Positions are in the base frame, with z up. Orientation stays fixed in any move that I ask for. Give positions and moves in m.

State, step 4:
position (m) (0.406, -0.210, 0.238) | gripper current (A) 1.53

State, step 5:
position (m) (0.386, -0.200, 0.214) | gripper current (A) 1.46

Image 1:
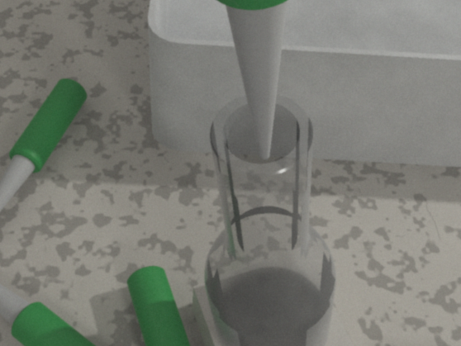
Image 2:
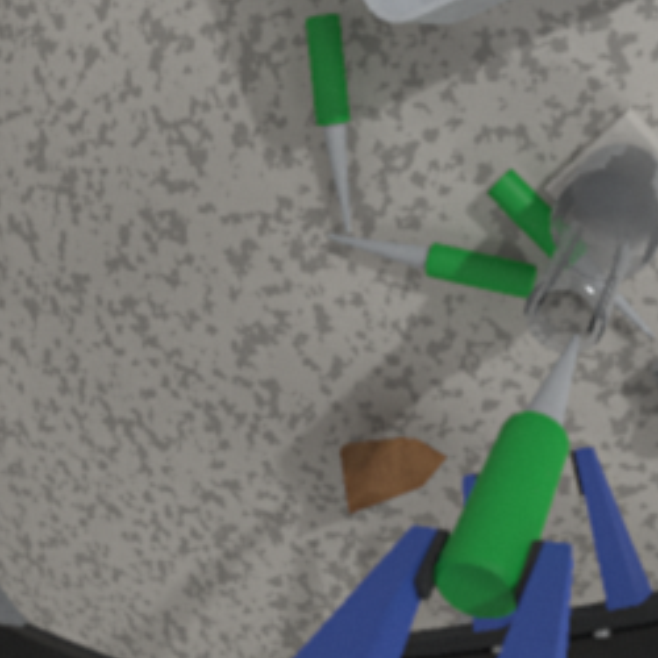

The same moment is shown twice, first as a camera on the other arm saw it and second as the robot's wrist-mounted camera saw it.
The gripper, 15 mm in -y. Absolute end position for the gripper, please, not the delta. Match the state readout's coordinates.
(0.386, -0.215, 0.214)

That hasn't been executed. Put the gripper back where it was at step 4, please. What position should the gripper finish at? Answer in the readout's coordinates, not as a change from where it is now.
(0.406, -0.210, 0.238)

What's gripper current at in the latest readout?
1.46 A
